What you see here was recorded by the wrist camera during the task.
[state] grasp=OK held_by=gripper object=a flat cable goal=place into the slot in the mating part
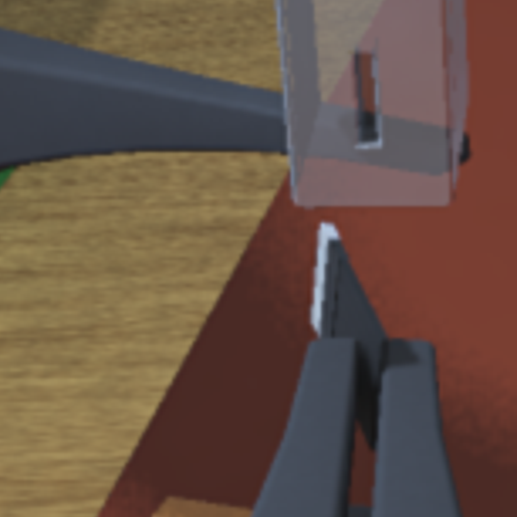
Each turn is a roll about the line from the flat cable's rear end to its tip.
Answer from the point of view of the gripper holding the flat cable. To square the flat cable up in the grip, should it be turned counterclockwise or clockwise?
counterclockwise

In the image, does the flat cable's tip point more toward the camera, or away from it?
away
